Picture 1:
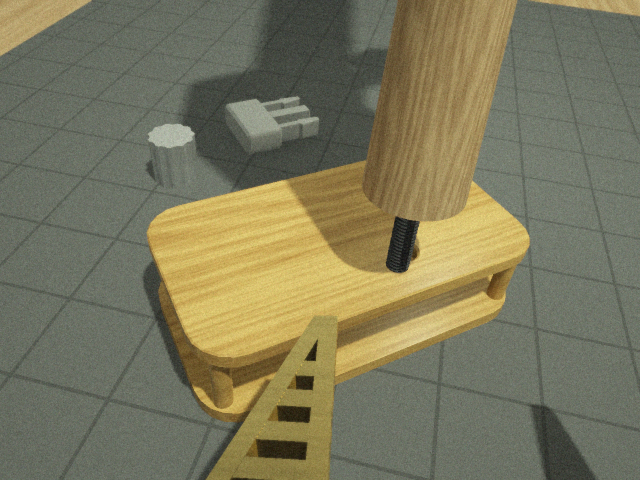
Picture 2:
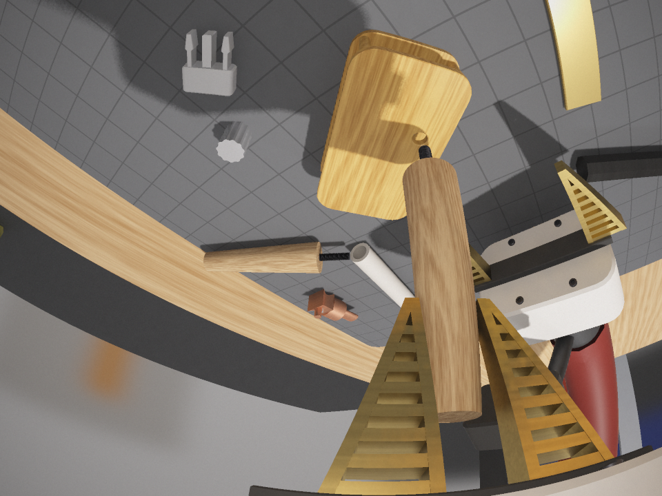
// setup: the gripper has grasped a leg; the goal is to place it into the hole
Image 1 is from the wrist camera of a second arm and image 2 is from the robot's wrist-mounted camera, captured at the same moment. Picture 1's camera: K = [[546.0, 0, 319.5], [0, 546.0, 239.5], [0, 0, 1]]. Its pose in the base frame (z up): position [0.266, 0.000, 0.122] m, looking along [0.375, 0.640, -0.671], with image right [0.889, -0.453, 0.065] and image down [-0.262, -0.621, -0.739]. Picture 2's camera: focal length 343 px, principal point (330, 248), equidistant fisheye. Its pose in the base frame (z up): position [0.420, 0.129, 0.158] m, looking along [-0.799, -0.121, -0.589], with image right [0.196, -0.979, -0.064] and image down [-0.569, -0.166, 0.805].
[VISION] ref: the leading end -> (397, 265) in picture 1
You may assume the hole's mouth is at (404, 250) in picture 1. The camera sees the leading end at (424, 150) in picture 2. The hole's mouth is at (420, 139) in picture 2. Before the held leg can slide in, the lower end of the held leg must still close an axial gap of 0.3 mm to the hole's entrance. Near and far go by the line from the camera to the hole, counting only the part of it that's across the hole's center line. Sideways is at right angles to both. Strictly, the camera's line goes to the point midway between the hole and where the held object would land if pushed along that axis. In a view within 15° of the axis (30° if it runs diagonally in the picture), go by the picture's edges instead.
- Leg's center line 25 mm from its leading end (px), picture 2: (430, 183)
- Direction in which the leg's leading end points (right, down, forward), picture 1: [-0.08, 0.78, 0.62]
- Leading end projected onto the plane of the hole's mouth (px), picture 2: (424, 149)
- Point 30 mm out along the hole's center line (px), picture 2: (429, 182)
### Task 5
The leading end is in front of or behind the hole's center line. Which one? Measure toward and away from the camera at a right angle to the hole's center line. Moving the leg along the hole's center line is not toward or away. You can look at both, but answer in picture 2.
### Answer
Behind
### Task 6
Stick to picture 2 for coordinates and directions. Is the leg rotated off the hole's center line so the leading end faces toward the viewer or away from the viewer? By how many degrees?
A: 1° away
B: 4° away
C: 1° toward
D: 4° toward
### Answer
B
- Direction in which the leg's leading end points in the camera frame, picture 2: [0.10, -0.77, 0.63]
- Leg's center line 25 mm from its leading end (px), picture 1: (416, 181)
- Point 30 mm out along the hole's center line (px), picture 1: (426, 152)
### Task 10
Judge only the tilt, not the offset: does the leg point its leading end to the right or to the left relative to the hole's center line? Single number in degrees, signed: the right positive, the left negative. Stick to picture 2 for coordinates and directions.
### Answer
+1
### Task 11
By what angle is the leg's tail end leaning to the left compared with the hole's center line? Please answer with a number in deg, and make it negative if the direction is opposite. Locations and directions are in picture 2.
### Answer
+1
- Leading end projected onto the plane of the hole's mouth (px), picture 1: (396, 266)
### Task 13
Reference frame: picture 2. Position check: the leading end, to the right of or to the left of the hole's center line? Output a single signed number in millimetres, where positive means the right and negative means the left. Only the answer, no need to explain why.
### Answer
+1.0
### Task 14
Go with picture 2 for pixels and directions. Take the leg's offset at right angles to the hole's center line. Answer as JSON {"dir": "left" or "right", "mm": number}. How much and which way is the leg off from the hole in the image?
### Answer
{"dir": "right", "mm": 1.0}
